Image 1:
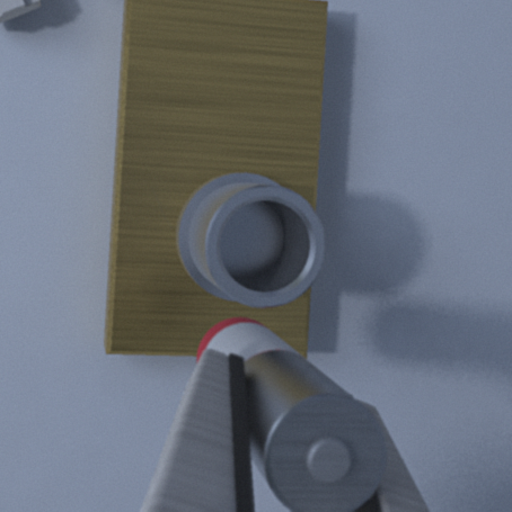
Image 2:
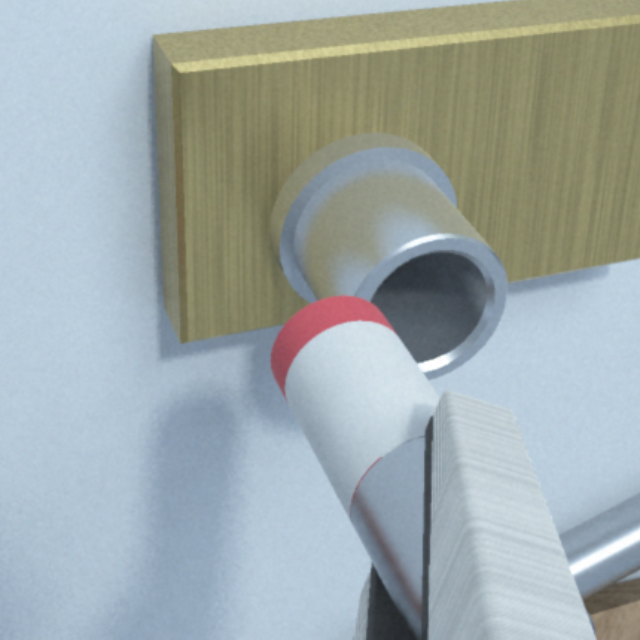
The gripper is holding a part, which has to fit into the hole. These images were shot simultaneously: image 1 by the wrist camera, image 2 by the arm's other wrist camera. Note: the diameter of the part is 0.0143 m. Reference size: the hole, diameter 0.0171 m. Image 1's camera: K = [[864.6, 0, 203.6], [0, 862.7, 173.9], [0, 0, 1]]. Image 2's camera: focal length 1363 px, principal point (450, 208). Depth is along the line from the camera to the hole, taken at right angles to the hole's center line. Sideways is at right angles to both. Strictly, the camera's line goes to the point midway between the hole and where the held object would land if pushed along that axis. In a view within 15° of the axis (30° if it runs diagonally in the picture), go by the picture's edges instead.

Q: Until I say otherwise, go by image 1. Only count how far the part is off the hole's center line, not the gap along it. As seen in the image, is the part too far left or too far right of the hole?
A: Too far left
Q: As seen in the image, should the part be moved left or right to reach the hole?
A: Right
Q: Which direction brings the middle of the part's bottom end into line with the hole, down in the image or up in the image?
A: up
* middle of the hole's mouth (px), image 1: (266, 246)
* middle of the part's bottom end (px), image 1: (237, 358)
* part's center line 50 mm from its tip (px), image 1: (327, 458)
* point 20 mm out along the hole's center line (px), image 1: (295, 258)
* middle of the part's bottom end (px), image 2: (329, 347)
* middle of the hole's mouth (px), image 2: (429, 312)
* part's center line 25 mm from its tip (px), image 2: (412, 484)
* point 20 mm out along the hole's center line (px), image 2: (496, 403)
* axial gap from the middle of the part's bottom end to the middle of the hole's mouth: 12 mm
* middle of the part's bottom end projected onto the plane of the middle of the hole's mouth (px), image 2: (296, 292)
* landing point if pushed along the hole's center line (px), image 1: (224, 344)
